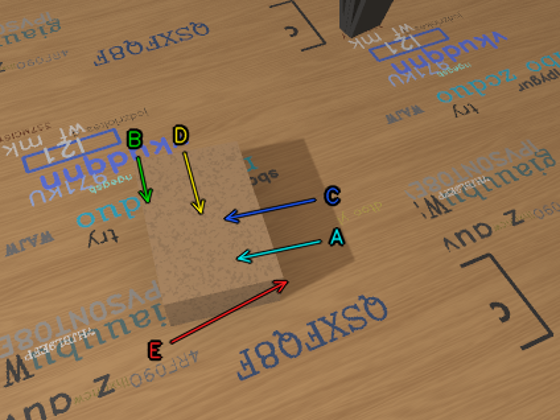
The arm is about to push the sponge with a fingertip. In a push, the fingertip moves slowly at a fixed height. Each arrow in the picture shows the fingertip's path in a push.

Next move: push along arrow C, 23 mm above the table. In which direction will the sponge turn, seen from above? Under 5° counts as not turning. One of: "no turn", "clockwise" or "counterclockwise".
no turn
